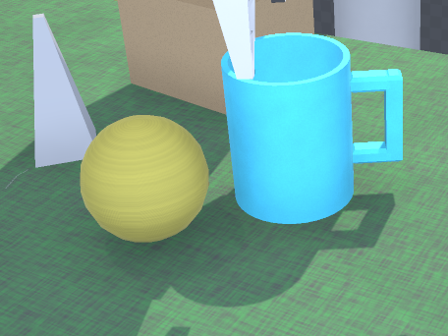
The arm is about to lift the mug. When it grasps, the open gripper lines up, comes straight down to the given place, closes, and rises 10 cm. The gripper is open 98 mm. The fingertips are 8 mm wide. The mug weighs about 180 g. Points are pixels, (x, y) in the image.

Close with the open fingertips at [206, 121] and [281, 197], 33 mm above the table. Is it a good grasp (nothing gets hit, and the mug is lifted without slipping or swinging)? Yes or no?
No
